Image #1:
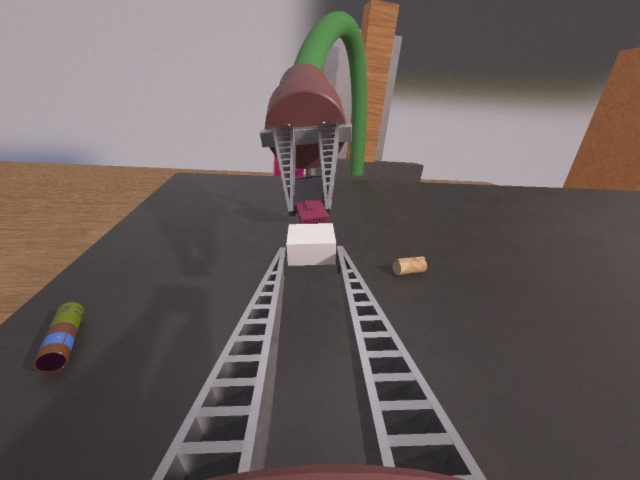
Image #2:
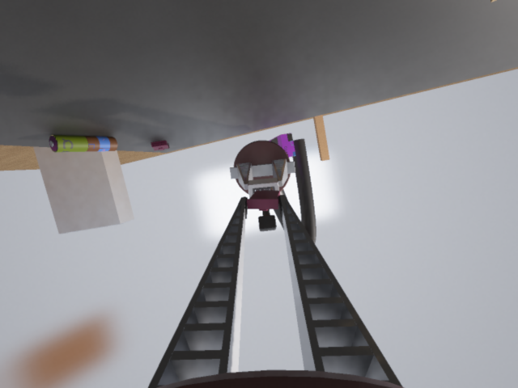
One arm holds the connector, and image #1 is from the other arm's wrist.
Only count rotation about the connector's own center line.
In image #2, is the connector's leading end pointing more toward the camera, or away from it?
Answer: away
